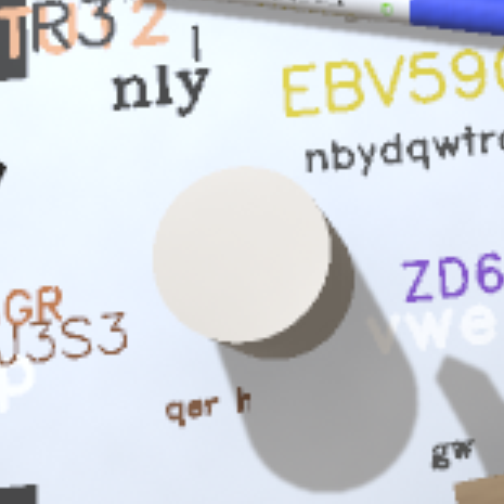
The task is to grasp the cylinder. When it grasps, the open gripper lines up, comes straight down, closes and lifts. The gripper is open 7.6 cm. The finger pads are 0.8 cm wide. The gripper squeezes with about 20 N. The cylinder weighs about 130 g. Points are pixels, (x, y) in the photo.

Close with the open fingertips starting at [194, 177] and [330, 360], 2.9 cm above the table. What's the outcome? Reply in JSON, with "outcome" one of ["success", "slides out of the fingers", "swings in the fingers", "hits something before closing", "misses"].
{"outcome": "success"}
